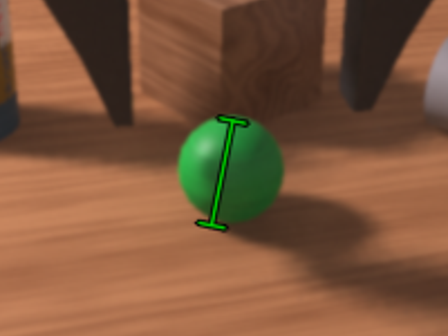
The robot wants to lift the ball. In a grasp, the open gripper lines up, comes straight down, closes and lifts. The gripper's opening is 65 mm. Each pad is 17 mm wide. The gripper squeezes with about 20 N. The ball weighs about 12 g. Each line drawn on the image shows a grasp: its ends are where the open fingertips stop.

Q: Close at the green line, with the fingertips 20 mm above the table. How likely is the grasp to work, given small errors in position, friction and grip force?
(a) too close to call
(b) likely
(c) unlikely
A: b
